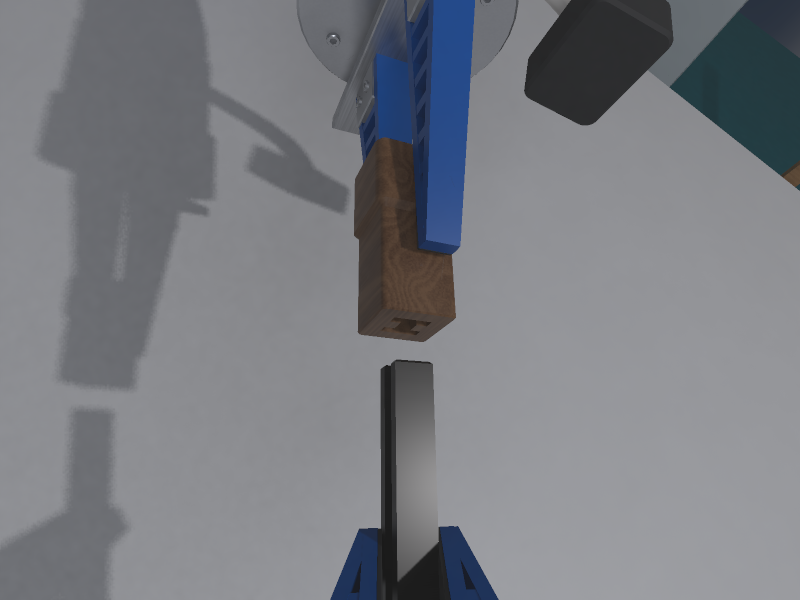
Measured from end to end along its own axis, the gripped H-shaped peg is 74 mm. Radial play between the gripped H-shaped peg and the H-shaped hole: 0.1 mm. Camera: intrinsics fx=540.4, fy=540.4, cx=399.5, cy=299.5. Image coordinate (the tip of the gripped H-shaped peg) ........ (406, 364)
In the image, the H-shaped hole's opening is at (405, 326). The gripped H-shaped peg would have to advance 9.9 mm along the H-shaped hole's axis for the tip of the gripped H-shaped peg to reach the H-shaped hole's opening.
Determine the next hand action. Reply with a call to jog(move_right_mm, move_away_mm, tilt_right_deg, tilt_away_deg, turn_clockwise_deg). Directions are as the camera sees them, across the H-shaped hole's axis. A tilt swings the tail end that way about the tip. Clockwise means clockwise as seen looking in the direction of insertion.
jog(0.0, 0.1, 0, -5, 0)

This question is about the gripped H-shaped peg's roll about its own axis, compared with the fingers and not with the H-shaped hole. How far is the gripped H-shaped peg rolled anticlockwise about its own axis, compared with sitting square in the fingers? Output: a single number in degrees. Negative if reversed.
-21

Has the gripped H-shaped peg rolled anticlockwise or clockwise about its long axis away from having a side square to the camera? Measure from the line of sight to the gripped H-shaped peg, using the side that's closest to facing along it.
Clockwise

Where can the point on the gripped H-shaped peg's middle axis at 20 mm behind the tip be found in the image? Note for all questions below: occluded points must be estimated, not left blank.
(407, 447)

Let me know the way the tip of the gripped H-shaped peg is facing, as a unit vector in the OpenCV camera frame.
[-0.01, -0.95, 0.32]

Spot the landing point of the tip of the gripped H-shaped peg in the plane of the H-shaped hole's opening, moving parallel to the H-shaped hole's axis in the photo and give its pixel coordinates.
(405, 326)

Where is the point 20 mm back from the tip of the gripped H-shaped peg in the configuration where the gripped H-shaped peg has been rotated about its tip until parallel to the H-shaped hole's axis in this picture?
(408, 447)
